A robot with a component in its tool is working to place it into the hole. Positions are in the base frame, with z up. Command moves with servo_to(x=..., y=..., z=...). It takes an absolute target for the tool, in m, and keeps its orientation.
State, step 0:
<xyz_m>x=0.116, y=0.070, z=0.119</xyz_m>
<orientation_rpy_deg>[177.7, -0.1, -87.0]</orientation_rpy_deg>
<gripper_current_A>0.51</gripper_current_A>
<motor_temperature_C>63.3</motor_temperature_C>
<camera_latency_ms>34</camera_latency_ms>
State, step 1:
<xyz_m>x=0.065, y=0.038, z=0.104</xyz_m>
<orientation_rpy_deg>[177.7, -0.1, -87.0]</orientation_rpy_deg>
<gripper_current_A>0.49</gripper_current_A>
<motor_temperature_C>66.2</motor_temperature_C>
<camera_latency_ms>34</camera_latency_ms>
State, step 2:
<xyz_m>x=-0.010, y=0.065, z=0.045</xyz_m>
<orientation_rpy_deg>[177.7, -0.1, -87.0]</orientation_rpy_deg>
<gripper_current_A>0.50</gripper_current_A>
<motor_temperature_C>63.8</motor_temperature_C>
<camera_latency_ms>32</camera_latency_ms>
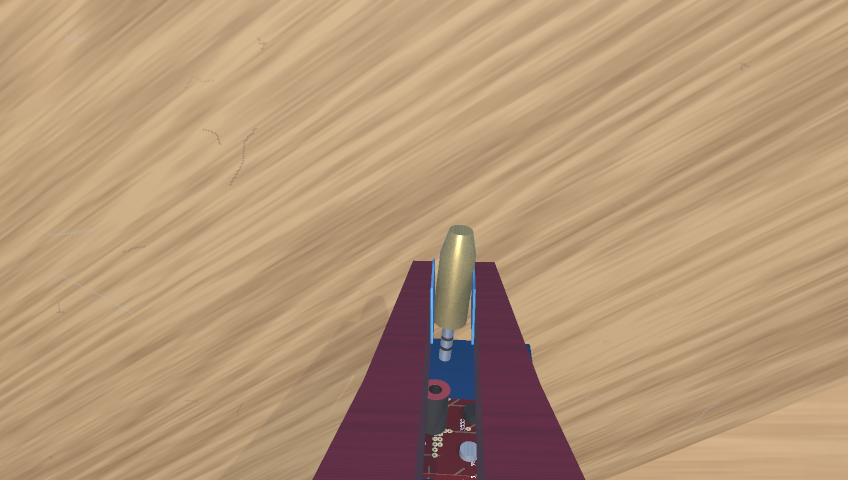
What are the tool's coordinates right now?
x=-0.010, y=0.065, z=0.045

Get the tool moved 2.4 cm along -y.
servo_to(x=-0.010, y=0.041, z=0.045)

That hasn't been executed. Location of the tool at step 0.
x=0.116, y=0.070, z=0.119
